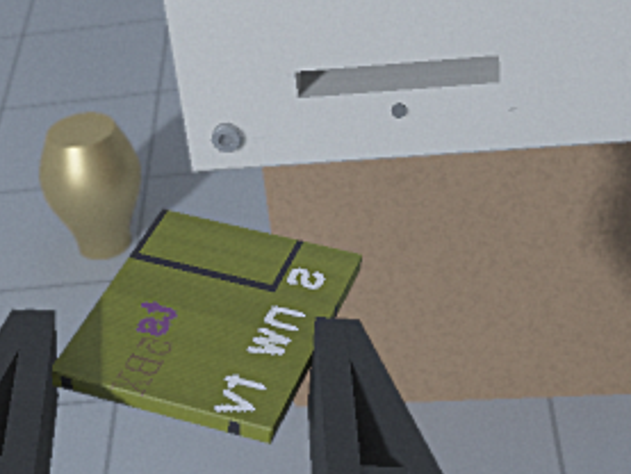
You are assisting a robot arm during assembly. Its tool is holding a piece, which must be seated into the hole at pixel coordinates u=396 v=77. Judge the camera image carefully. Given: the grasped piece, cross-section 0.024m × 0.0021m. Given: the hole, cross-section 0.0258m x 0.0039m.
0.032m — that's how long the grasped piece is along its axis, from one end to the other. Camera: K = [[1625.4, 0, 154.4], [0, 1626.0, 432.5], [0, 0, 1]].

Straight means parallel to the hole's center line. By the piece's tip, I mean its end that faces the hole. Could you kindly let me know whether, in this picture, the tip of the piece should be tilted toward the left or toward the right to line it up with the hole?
The tip should be tilted toward the left.
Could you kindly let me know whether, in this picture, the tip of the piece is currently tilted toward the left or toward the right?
The tip is tilted toward the right.
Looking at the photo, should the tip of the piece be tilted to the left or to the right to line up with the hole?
To the left.
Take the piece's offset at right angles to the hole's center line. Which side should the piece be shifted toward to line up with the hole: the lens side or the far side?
the lens side
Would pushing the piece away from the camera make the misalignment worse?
Yes
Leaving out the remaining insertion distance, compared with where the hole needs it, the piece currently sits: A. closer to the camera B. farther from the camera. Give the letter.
B
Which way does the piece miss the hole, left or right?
left
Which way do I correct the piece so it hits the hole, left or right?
right
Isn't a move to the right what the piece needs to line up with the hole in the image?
Yes
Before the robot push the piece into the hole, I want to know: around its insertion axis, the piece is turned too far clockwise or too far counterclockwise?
Too far clockwise
